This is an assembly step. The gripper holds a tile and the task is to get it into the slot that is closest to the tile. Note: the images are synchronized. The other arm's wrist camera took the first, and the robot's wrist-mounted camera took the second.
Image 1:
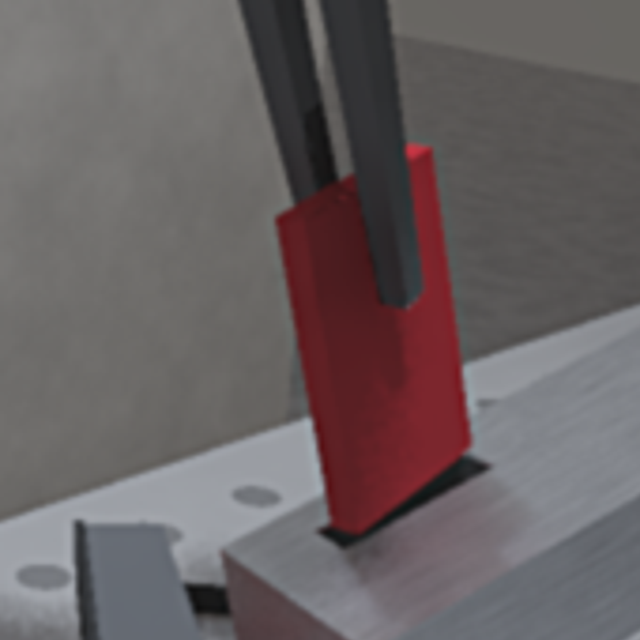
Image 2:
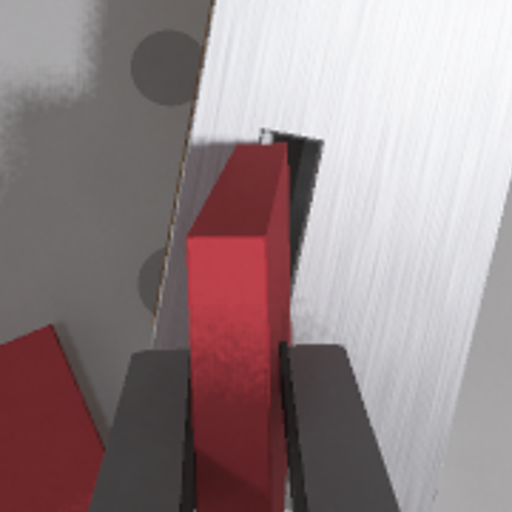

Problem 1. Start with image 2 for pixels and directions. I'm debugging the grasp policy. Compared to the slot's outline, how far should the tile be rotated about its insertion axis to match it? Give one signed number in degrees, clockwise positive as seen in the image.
12°

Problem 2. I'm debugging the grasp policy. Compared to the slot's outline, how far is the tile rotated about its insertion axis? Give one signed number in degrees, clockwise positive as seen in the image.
-12°

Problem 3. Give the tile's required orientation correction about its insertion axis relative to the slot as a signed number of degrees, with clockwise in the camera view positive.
12°

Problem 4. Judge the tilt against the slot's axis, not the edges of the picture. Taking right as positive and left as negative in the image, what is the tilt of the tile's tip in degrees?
4°

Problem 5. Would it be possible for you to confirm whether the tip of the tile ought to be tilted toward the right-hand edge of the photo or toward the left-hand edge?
It ought to be tilted toward the left-hand edge.
